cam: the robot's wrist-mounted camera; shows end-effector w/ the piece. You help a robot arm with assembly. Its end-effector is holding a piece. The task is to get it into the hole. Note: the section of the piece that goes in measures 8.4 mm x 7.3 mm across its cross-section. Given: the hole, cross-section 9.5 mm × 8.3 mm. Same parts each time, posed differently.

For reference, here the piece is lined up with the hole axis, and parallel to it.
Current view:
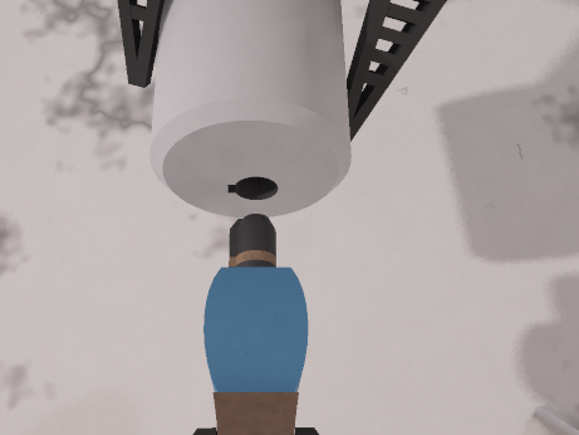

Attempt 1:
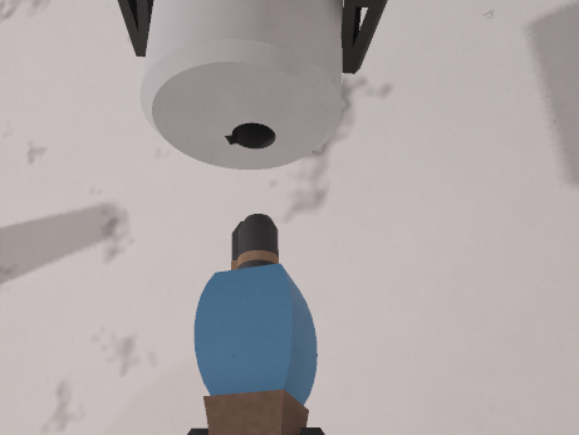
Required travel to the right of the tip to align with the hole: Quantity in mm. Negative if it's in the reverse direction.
-1.9

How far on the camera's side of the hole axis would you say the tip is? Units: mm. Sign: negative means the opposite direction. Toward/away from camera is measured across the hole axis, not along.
-4.0

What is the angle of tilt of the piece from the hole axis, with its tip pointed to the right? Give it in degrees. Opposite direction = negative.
-3

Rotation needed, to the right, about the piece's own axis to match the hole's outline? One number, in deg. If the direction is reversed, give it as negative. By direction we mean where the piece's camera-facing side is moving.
-1
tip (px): (258, 220)
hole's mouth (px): (253, 136)
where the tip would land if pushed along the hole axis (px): (262, 149)
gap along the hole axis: 15.4 mm

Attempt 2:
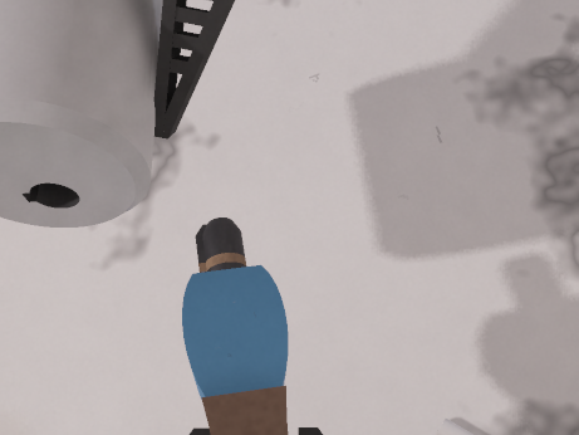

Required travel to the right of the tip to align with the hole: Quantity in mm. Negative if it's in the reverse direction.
-29.2

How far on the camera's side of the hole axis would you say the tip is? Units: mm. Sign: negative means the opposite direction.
-2.7

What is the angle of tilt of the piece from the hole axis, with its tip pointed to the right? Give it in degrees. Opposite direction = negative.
-8

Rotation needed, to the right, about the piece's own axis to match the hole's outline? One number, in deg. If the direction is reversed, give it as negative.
-7
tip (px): (220, 224)
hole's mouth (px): (54, 196)
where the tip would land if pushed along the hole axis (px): (220, 220)
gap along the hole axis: 0.8 mm

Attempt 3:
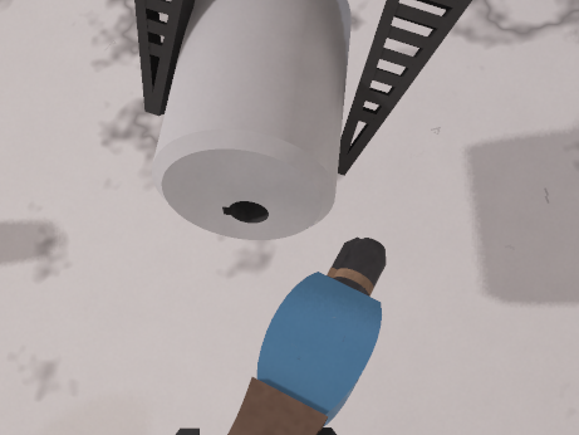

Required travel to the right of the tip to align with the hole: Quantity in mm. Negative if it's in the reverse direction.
-24.5

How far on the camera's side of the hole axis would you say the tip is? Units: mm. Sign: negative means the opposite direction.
8.9

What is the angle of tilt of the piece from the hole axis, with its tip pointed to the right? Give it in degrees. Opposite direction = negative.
21

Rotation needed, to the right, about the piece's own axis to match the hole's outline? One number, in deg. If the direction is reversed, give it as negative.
-6
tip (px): (373, 246)
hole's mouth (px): (248, 212)
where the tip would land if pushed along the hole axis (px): (375, 201)
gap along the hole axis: 9.8 mm

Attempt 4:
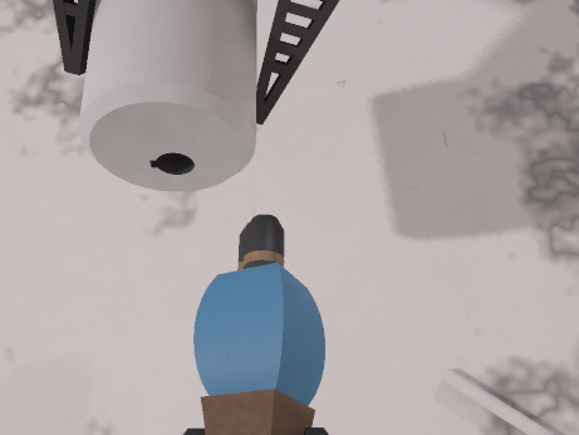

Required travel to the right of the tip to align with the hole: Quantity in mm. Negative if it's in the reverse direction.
-18.1

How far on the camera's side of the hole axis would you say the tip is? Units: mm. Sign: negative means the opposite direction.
14.4

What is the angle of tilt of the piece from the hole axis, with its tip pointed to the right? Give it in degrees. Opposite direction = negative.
1

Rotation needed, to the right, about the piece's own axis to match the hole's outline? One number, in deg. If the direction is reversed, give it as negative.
29
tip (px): (265, 220)
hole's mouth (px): (175, 164)
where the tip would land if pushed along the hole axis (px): (265, 127)
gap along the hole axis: 20.8 mm

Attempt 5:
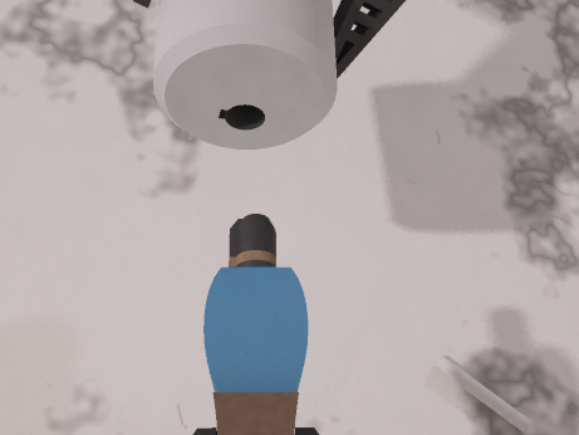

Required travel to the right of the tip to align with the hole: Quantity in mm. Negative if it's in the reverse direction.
-2.2

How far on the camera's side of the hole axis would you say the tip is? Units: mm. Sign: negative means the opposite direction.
4.1

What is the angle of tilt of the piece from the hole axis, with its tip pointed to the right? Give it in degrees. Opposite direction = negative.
0

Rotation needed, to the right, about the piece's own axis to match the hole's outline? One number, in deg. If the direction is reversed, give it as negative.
13
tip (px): (256, 220)
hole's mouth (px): (245, 117)
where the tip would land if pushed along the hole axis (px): (256, 105)
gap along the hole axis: 26.1 mm

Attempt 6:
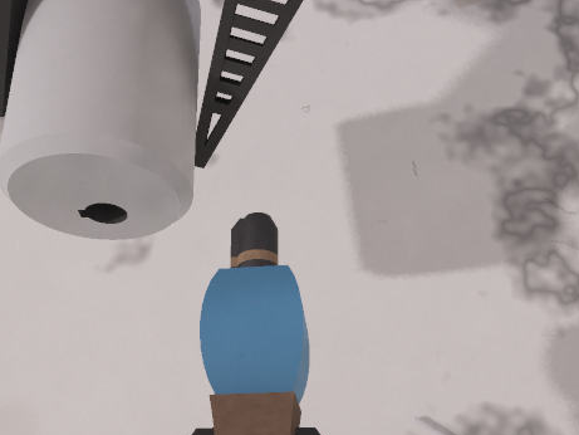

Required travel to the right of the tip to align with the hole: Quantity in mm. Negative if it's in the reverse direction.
-28.5

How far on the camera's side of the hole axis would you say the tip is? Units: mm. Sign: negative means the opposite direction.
12.2

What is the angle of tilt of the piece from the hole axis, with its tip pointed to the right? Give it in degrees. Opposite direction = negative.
0

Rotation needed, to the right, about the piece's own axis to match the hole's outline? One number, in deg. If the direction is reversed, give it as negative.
8
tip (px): (257, 218)
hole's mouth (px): (106, 213)
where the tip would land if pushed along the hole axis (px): (257, 192)
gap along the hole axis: 5.7 mm

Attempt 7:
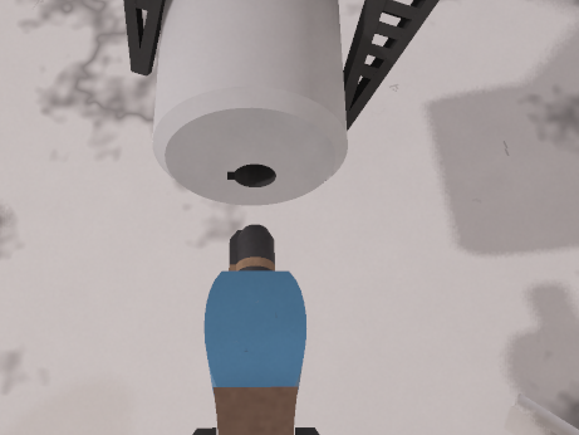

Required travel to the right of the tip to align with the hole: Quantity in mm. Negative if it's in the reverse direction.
-0.1

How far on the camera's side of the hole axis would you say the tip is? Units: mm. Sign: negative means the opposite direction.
-2.2

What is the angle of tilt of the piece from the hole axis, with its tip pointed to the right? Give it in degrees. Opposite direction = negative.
0

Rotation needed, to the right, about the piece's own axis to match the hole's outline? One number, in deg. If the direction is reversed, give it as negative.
2
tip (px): (255, 231)
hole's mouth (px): (254, 176)
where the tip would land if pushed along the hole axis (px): (255, 182)
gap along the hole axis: 11.0 mm
